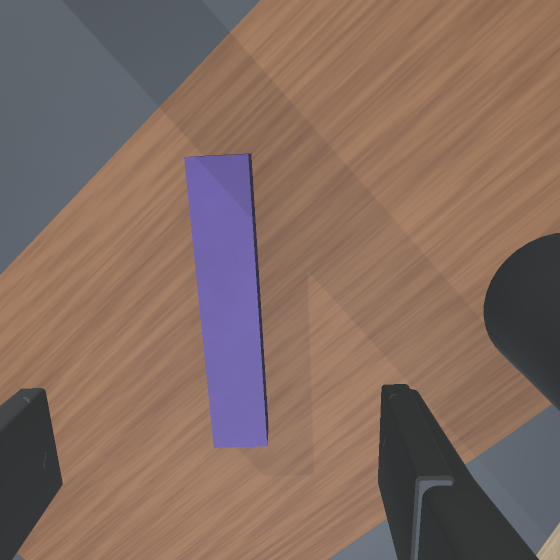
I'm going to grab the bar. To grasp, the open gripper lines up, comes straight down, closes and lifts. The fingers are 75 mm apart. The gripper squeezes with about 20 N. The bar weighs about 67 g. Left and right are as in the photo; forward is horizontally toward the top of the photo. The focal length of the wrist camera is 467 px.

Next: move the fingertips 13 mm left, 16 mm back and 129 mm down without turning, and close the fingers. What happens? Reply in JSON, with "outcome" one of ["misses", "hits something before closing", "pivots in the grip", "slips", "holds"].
{"outcome": "holds"}

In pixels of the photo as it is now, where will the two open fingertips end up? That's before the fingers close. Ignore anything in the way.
(156, 311) and (304, 309)

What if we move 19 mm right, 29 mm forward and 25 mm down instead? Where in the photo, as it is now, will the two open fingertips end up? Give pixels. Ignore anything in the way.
(154, 288) and (440, 283)

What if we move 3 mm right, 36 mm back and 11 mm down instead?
(103, 526) and (376, 526)

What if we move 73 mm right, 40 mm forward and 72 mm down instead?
(342, 219) and (558, 215)

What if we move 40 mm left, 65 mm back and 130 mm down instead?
(114, 395) and (252, 394)

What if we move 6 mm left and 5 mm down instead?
(39, 425) and (348, 422)
